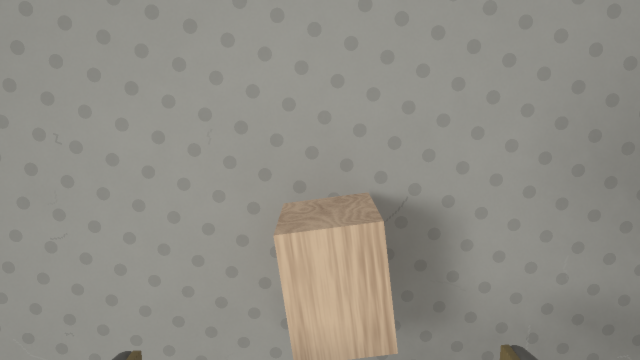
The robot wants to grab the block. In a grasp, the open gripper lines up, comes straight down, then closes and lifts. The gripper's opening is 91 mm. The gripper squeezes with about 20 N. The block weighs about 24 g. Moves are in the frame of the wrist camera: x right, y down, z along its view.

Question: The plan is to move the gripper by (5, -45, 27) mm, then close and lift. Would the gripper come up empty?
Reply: Yes

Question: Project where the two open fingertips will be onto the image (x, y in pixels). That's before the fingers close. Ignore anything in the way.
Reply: (194, 179) and (478, 175)

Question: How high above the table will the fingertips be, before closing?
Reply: 10 mm
